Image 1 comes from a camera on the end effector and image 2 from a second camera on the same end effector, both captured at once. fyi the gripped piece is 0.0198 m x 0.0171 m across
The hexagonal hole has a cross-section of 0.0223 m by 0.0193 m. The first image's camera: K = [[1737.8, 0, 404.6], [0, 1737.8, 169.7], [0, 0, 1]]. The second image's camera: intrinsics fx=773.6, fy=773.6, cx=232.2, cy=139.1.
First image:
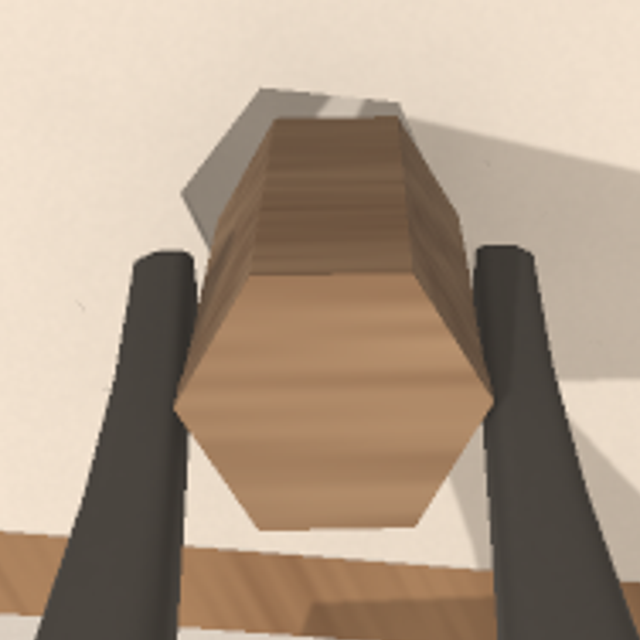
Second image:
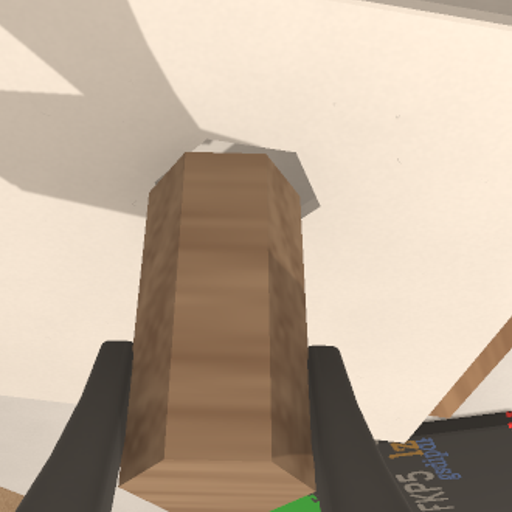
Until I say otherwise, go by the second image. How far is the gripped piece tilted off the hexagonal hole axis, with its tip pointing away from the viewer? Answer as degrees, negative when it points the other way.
-2.8

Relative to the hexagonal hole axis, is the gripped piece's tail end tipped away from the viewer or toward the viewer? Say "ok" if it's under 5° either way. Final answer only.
ok
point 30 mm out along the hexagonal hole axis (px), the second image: (226, 414)
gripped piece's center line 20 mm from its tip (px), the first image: (336, 307)
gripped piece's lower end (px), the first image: (338, 218)

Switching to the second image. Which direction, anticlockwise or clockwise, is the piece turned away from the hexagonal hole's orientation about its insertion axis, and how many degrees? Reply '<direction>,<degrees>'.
anticlockwise,8.1

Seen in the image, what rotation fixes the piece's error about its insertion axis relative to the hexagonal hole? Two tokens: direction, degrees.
clockwise 8.1
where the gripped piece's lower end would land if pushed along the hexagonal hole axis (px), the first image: (338, 214)
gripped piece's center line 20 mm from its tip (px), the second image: (221, 335)
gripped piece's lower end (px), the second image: (224, 194)
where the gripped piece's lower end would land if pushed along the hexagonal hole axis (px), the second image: (224, 190)
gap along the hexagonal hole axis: 0.1 cm

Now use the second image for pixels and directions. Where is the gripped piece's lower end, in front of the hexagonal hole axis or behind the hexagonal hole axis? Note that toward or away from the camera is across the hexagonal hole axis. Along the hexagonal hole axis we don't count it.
in front

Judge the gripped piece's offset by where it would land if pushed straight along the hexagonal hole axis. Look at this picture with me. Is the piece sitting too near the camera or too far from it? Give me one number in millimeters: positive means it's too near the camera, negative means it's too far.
+1 mm
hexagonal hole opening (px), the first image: (316, 206)
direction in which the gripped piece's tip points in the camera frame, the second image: [0.01, -0.76, 0.65]
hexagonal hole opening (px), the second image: (238, 194)
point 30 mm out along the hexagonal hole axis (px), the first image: (324, 368)
